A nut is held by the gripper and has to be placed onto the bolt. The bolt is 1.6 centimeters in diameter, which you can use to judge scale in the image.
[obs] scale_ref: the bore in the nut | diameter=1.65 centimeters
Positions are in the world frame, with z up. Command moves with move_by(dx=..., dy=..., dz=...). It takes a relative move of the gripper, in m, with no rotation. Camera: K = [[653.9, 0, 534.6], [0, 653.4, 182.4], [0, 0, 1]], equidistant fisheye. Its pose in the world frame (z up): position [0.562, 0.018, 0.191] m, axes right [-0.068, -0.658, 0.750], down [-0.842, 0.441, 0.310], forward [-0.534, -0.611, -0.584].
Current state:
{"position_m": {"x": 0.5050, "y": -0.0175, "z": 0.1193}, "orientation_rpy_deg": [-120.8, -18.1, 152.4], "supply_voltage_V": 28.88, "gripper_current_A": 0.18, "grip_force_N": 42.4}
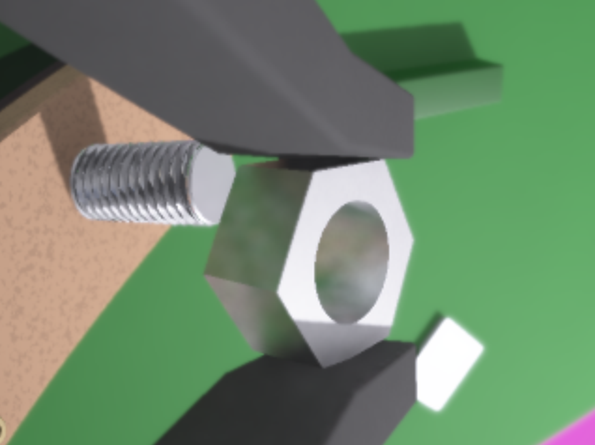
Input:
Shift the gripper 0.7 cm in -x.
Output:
move_by(dx=-0.0070, dy=0.0000, dz=0.0000)

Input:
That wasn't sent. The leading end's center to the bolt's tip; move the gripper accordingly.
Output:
move_by(dx=-0.0018, dy=-0.0029, dz=-0.0317)
